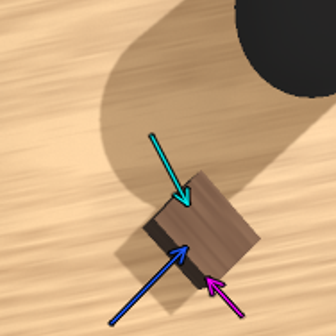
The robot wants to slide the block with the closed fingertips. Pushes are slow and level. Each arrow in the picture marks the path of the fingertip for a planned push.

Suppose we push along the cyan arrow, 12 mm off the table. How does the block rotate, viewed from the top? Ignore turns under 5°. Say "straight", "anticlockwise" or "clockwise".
straight

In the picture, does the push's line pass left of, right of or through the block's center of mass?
Through it

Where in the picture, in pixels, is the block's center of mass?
(199, 233)

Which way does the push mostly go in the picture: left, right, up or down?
down

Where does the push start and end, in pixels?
From (151, 135) to (187, 204)
